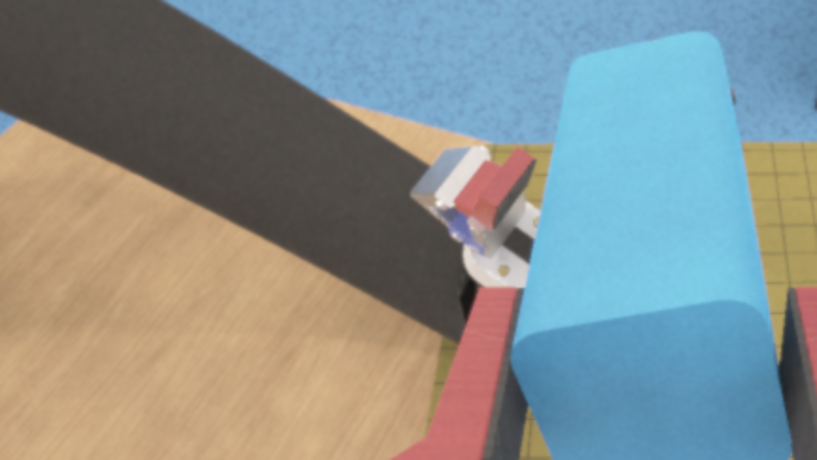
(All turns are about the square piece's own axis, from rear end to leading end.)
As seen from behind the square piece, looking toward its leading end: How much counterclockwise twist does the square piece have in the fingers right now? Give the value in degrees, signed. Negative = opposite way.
13
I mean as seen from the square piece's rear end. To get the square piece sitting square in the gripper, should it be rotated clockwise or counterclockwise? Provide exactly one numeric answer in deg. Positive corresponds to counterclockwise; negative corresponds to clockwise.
-13
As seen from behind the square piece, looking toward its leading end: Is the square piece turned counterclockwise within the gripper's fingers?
Yes
